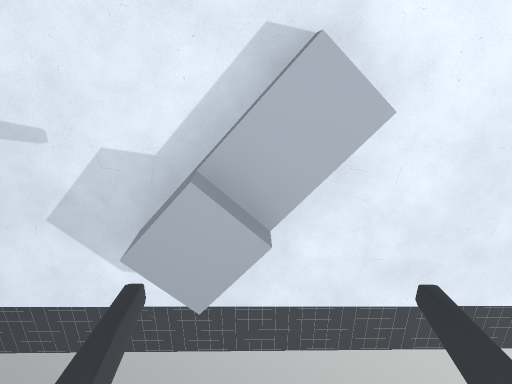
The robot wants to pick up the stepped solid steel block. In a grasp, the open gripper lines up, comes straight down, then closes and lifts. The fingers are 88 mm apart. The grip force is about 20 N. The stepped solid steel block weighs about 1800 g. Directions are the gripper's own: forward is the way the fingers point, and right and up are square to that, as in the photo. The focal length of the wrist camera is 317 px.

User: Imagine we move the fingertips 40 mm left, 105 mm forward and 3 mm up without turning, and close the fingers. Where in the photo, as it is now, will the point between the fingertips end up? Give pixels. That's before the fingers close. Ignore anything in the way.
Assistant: (203, 176)

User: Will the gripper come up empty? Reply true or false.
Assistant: true
